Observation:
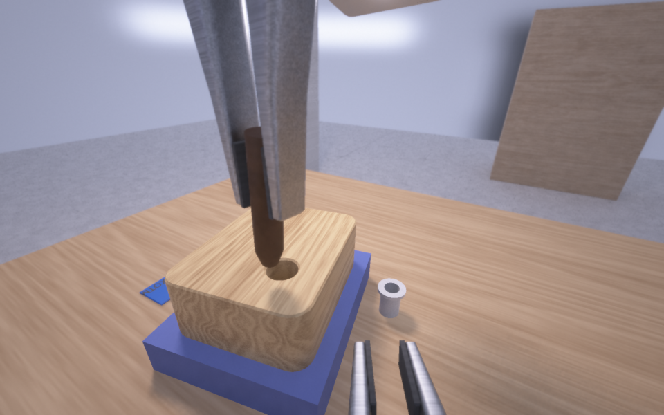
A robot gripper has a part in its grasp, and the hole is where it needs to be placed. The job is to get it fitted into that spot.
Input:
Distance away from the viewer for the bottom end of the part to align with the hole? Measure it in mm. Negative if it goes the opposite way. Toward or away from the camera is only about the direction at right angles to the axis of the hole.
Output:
+8

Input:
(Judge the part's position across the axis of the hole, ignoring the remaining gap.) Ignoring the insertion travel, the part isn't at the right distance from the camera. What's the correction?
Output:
Move it farther from the camera.

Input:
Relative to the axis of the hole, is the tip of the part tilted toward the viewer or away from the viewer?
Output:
away

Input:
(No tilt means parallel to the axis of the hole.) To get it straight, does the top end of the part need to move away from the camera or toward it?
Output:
Away

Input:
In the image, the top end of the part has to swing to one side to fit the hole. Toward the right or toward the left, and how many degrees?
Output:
Toward the left, 2°

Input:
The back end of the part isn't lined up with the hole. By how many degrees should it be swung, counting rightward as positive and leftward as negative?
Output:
-2°

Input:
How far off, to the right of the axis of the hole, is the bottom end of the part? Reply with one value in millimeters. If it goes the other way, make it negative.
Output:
-5

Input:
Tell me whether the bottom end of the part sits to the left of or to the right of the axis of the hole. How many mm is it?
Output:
5 mm left

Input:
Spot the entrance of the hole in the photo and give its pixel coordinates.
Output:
[282, 268]

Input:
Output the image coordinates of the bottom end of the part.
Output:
[270, 261]

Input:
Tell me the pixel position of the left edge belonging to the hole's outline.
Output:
[265, 270]

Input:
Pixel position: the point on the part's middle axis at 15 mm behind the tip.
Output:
[268, 231]

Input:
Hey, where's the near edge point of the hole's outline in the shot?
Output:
[283, 279]

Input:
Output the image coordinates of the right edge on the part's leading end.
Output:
[279, 260]

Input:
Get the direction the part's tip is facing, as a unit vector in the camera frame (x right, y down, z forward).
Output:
[-0.08, 0.84, 0.53]

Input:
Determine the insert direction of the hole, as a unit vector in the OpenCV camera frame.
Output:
[-0.02, 0.90, 0.44]

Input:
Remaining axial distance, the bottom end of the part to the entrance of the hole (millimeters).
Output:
11 mm

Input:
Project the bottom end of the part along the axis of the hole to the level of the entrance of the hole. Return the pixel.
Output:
[272, 282]
